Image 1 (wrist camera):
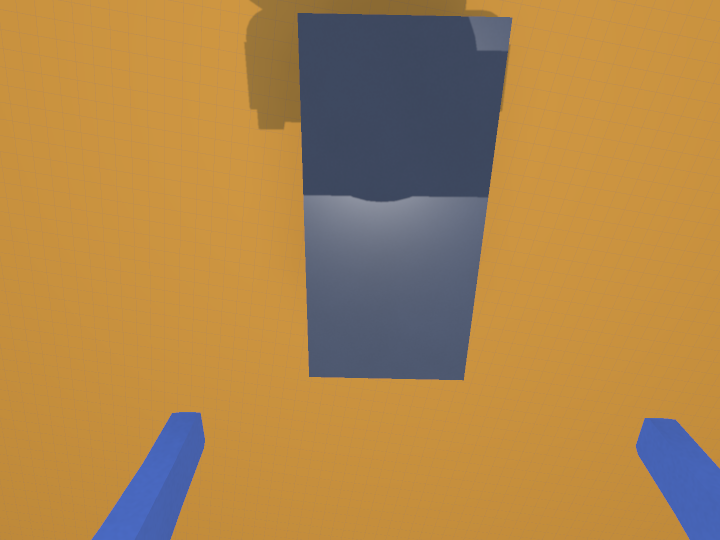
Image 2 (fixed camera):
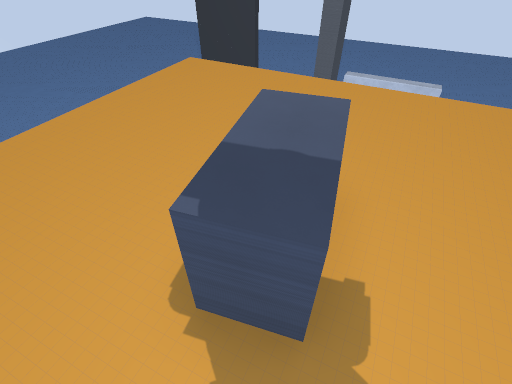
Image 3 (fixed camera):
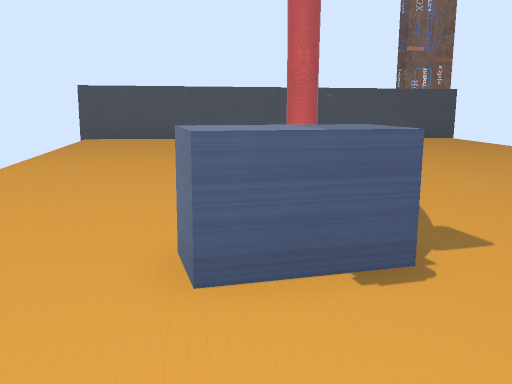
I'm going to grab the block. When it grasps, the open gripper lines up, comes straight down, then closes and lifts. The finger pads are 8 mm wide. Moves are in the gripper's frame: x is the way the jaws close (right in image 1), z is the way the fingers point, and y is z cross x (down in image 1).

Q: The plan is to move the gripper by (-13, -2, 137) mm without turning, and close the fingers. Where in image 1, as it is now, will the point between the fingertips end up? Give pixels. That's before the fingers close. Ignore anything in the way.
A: (356, 188)

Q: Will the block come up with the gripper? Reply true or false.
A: false

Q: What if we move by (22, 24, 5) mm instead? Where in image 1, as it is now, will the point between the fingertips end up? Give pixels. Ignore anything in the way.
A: (522, 505)
